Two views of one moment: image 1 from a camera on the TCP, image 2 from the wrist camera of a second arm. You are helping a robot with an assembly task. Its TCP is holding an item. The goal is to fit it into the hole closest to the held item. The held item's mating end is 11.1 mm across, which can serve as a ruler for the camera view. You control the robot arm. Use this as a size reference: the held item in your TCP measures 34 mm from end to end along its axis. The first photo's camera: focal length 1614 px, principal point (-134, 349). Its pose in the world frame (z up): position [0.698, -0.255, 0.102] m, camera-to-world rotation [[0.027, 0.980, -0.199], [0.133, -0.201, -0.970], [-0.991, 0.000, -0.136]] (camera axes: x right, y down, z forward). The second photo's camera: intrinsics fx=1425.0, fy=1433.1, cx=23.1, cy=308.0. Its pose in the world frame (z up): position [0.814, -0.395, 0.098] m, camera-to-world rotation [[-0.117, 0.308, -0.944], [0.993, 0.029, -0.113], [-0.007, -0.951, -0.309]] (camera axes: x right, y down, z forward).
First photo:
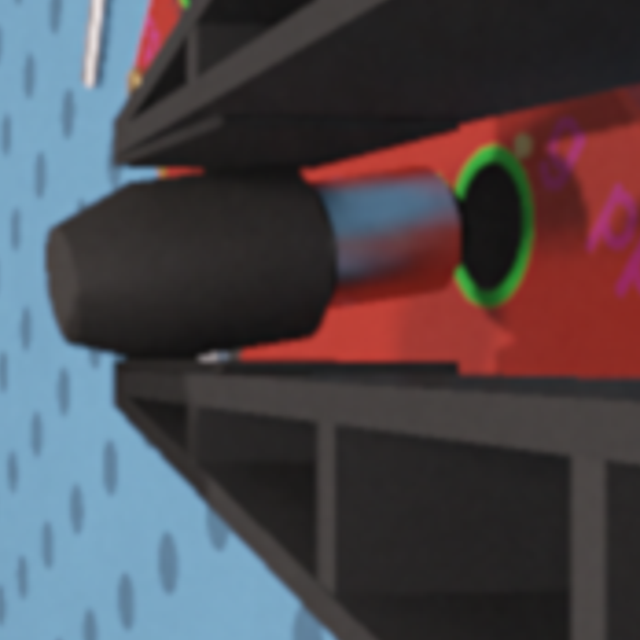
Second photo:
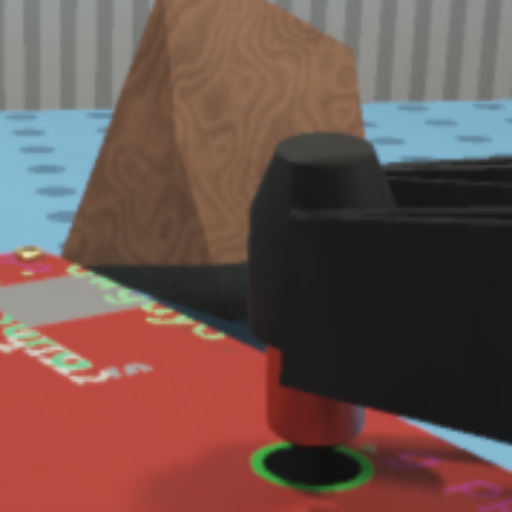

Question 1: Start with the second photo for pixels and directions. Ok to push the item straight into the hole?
No. Tilt the item's tail end 8.8 degrees away from the camera, pivoting on its tip. Then push it straight in.
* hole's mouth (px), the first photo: (489, 226)
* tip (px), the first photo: (445, 226)
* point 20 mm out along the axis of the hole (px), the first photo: (267, 224)
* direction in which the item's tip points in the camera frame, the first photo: [0.98, -0.15, 0.13]
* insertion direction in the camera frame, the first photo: [0.99, 0.00, 0.14]
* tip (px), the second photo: (314, 432)
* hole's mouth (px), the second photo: (311, 465)
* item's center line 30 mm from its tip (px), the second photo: (323, 186)
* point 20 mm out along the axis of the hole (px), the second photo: (321, 298)
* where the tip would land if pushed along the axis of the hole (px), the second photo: (312, 465)
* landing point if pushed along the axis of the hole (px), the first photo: (489, 226)
